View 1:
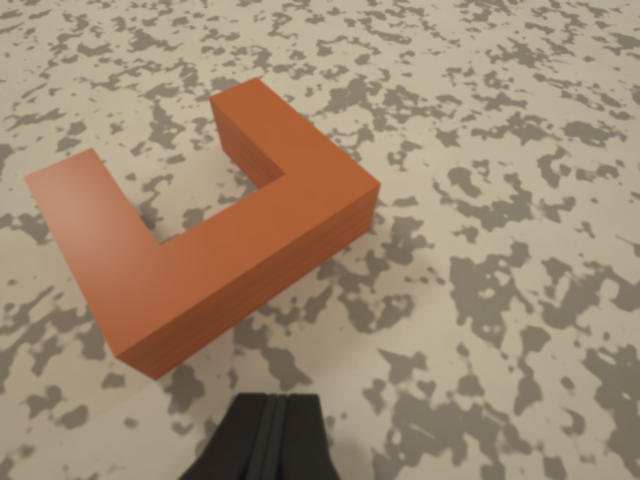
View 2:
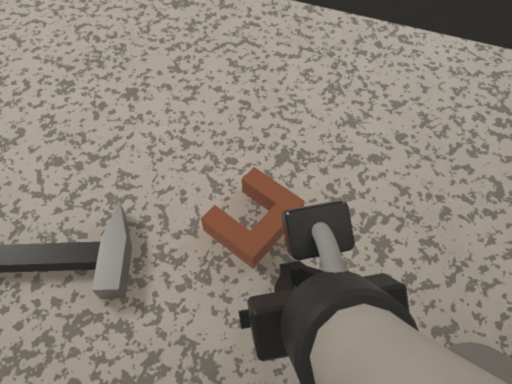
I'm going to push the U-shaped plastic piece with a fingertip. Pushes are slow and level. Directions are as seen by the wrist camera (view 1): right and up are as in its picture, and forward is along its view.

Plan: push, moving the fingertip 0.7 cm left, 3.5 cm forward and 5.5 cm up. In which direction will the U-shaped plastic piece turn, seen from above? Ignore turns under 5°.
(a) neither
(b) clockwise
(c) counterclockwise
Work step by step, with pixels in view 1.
The push goes from [277, 424] to [269, 225].
In view 1, it goes mostly up.
The center of mass is at [222, 217]. Projected to the push's height, it's at [225, 227].
The push's line passes right of the center of mass.
Pushing up, right of the center of mass, turns it counterclockwise.
Answer: c
